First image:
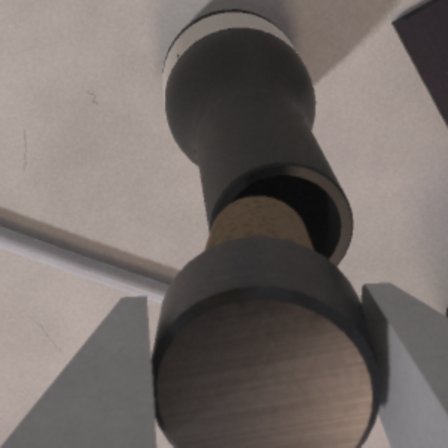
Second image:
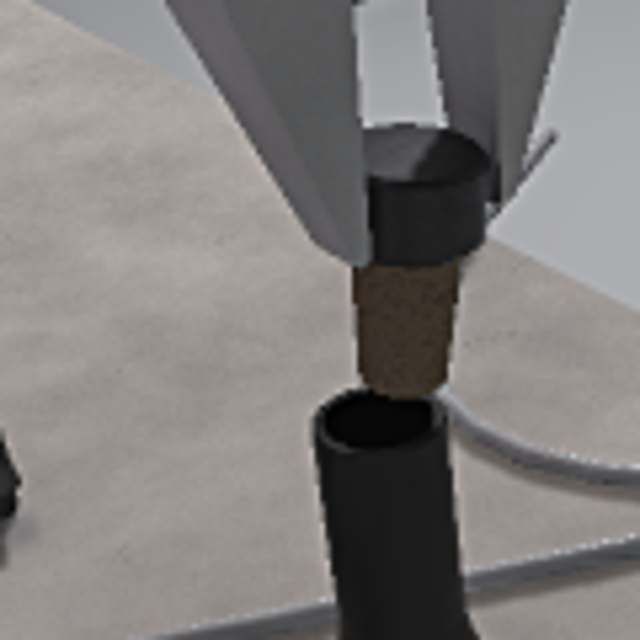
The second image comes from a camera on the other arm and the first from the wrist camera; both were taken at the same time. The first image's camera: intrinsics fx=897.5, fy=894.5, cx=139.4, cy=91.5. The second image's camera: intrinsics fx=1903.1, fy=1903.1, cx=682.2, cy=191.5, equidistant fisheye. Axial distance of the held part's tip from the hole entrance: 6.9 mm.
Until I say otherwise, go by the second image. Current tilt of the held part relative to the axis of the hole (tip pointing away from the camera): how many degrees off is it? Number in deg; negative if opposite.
-1

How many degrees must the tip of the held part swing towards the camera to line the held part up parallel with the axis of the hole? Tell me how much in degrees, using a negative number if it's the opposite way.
-1

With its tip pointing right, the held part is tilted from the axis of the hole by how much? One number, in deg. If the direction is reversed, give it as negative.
-7

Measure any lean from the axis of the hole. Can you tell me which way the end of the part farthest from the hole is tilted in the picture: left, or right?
Right

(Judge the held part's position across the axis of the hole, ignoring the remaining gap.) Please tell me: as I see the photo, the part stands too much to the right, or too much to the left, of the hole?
Too much to the right

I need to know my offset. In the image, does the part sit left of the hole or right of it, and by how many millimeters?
Right of it, 4.6 mm

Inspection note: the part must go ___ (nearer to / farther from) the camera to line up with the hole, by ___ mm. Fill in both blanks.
Nearer to, 0.9 mm

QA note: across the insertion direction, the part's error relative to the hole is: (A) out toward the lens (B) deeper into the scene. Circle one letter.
B
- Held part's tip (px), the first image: (258, 241)
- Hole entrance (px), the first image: (281, 229)
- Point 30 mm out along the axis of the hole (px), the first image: (319, 342)
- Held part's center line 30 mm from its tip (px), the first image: (261, 354)
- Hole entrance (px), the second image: (378, 418)
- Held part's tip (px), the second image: (402, 375)
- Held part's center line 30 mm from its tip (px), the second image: (408, 199)
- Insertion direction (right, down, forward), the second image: [0.02, 0.90, 0.44]
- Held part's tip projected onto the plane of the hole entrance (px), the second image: (406, 412)
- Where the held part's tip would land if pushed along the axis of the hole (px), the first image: (252, 220)

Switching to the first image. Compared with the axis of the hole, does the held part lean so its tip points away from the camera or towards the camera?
Away

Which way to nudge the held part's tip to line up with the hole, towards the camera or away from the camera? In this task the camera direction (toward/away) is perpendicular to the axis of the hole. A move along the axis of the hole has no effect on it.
Away

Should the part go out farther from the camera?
Yes
